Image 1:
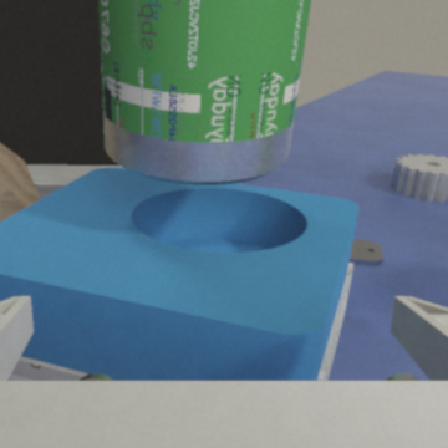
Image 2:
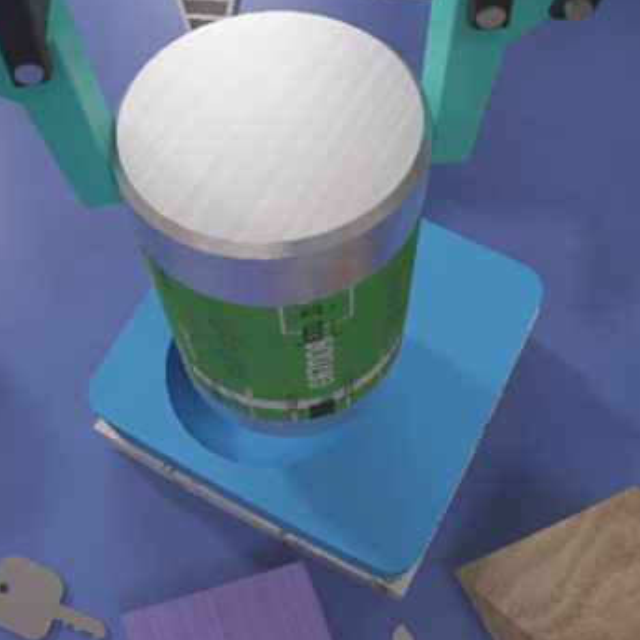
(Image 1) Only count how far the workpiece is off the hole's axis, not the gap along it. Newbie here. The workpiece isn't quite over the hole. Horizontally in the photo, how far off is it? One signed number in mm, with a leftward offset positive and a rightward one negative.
+9.1 mm

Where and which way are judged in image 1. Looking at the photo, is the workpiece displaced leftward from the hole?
Yes

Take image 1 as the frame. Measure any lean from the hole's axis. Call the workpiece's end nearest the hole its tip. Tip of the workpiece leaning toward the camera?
No

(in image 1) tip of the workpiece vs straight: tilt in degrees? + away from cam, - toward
+5.0°

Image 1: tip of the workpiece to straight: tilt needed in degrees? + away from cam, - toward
-5.0°

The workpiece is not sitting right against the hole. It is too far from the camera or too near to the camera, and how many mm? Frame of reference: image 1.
Too near to the camera, by 2.4 mm.
